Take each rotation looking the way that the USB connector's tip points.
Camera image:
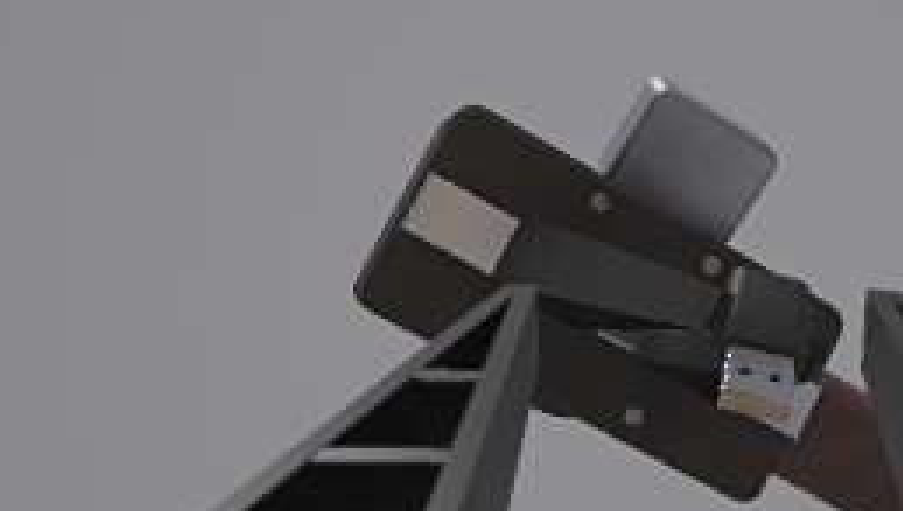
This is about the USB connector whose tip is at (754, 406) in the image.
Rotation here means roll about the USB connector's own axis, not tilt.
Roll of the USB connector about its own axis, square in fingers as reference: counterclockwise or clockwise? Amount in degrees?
21.2° clockwise
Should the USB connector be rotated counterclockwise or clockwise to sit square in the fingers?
counterclockwise
